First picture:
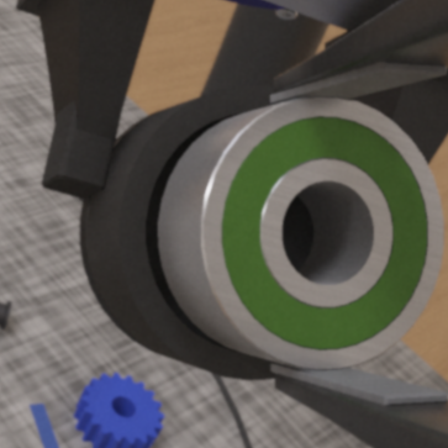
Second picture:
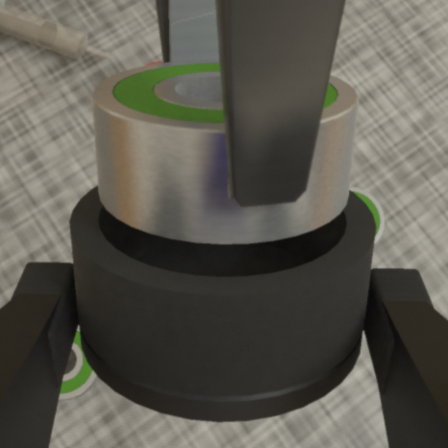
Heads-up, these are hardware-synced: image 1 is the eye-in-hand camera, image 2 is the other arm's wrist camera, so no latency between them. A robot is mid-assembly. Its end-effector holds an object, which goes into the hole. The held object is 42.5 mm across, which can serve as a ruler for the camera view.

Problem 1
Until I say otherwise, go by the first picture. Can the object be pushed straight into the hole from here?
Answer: Yes. It's lined up and straight, so slide it straight in.
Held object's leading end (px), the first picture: (272, 232)
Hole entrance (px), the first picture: (258, 232)
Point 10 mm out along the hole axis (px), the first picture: (287, 232)
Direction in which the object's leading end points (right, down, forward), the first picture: [-0.25, 0.01, 0.97]
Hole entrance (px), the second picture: (222, 212)
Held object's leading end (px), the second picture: (223, 184)
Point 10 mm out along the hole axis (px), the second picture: (223, 159)
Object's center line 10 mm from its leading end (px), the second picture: (224, 129)
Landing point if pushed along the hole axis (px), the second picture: (222, 211)
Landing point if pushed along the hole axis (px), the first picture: (257, 232)
